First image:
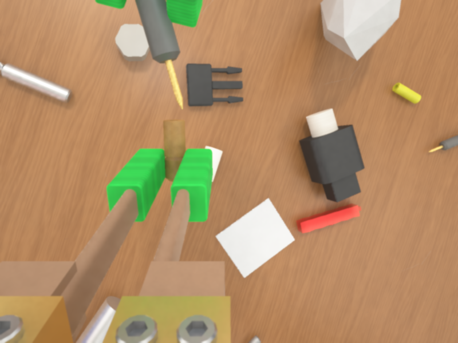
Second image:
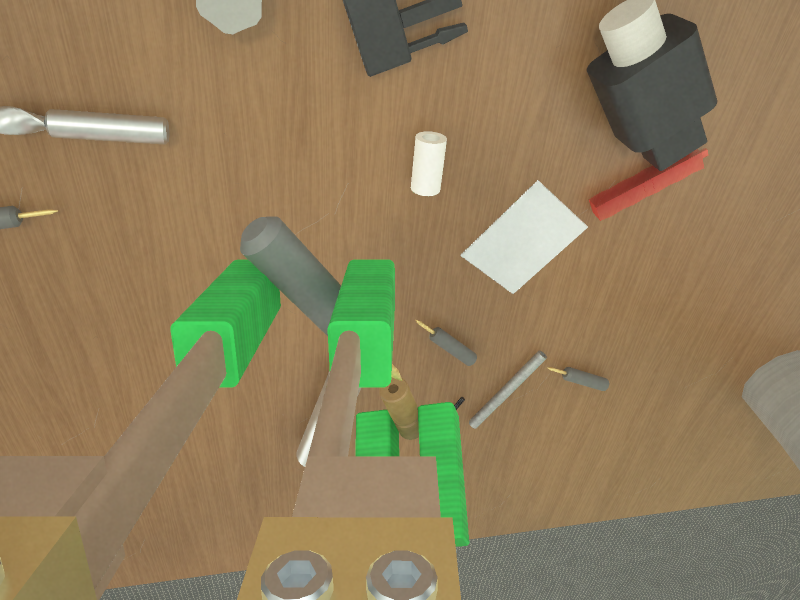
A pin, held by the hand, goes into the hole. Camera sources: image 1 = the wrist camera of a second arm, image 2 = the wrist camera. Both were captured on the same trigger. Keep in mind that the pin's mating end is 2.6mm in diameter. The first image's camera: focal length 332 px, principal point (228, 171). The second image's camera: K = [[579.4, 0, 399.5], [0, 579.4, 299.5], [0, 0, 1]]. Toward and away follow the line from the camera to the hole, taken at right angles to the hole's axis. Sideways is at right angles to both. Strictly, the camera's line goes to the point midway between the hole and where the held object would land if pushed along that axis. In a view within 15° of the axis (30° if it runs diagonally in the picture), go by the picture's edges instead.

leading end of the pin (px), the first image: (182, 109)
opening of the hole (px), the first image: (173, 120)
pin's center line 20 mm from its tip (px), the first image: (167, 56)
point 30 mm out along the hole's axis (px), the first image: (171, 38)
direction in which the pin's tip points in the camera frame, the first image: [0.26, 0.95, 0.19]
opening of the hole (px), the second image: (393, 388)
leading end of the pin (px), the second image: (401, 380)
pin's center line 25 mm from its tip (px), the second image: (352, 329)
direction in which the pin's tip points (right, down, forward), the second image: [0.49, 0.59, 0.64]
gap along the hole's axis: 4.2 mm
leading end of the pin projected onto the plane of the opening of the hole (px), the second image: (405, 388)
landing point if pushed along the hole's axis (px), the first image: (182, 120)
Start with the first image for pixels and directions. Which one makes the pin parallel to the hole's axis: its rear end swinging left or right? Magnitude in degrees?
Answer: 15° right
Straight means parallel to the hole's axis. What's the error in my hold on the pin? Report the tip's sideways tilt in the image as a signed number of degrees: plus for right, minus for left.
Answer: 15°
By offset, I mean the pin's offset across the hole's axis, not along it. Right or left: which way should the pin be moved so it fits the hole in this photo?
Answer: left
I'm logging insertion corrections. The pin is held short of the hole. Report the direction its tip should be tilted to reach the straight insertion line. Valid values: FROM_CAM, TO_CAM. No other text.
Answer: FROM_CAM
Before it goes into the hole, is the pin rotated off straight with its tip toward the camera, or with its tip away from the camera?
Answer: It's rotated with its tip toward the camera.
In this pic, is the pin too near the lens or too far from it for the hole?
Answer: Too near
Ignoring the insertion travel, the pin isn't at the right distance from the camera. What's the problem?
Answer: It's too close to the camera.
